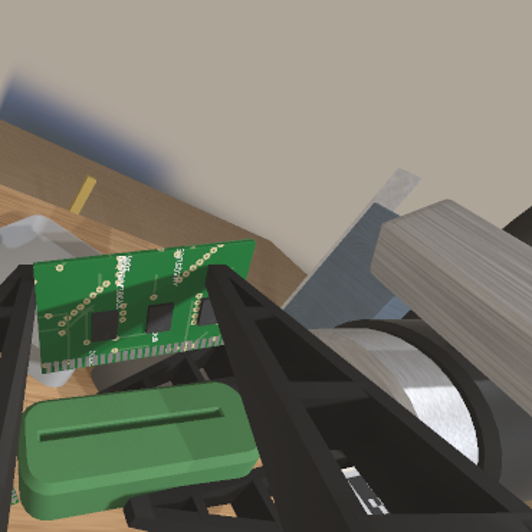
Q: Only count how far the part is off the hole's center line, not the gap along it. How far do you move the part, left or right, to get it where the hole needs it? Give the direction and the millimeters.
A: 3.7 mm right

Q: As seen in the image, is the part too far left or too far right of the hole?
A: Too far left

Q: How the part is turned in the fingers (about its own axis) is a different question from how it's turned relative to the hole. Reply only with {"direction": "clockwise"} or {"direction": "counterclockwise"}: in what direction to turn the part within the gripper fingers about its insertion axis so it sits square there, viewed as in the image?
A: {"direction": "clockwise"}

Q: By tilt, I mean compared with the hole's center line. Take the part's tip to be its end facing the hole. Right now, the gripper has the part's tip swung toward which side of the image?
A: Right

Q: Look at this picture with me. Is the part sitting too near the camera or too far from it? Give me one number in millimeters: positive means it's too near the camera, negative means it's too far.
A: -7.3 mm

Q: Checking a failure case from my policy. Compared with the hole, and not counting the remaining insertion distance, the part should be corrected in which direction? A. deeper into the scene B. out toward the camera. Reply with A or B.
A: B

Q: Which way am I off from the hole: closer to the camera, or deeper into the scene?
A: Deeper into the scene.
